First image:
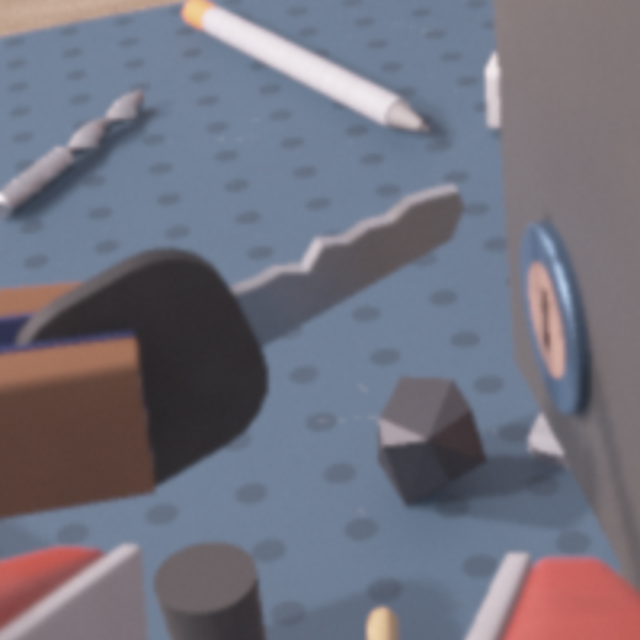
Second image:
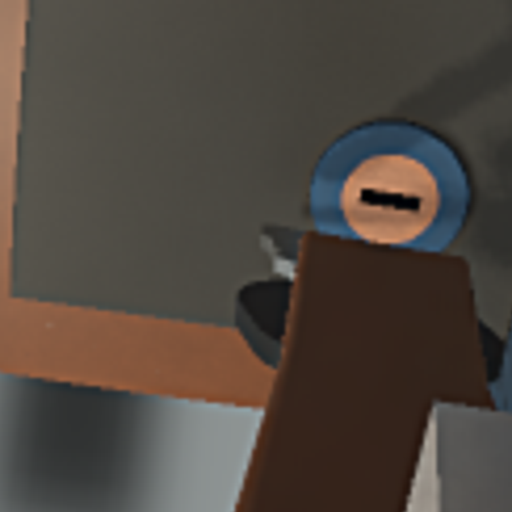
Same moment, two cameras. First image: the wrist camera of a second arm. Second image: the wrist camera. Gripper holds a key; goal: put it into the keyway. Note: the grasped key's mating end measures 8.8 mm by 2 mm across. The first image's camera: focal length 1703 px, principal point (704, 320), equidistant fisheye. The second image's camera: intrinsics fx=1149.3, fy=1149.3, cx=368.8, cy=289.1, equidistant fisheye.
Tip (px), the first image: (458, 196)
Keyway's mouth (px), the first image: (546, 320)
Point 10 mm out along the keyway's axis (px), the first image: (469, 335)
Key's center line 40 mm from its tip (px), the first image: (167, 360)
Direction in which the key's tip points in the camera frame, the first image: [0.82, -0.49, 0.30]
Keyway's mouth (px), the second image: (390, 200)
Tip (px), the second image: (271, 231)
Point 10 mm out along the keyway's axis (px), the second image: (394, 226)
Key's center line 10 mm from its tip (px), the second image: (289, 250)
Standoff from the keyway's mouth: 0.009 m
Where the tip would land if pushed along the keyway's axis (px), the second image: (273, 207)
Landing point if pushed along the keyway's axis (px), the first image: (531, 183)
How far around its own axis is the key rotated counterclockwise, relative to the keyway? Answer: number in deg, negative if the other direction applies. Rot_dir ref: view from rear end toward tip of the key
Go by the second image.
0.0
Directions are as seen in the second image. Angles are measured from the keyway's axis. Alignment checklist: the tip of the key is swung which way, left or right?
left
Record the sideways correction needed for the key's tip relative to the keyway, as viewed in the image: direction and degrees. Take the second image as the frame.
Right, 16.6°
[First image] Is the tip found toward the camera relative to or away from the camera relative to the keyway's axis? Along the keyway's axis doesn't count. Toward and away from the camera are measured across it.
Toward
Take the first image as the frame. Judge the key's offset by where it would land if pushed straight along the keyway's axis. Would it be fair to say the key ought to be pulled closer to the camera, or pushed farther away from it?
pushed
